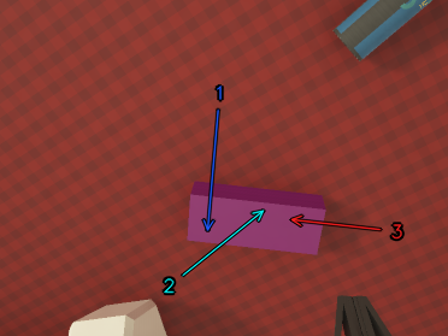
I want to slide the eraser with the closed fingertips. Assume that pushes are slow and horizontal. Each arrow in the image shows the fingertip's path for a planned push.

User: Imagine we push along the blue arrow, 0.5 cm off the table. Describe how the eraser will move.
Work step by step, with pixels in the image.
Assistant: The push goes from (218, 109) to (207, 229).
In the image, it goes mostly down.
The center of mass is at (255, 217).
The push's line passes left of the center of mass.
Pushing down, left of the center of mass, turns it counterclockwise.
Answer: It slides, and turns counterclockwise by about 35° (seen from above).
